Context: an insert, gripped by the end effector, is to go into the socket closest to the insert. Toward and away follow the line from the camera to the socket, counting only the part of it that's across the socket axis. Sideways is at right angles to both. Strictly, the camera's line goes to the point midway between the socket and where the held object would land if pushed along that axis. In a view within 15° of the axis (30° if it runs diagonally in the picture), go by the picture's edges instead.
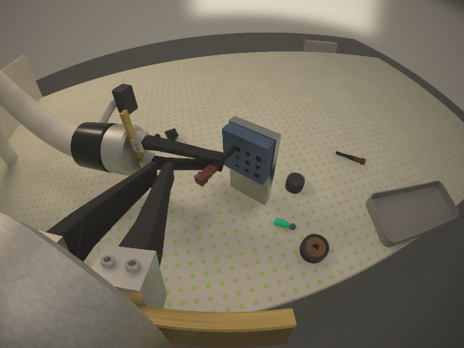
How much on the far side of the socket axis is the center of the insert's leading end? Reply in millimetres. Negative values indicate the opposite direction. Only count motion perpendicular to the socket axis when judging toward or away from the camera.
+2.7

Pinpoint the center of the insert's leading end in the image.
(234, 147)

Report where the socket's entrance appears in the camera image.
(237, 149)

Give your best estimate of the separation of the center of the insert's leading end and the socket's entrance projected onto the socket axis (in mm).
0.2 mm

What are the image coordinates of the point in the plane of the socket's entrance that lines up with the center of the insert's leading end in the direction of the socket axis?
(234, 147)
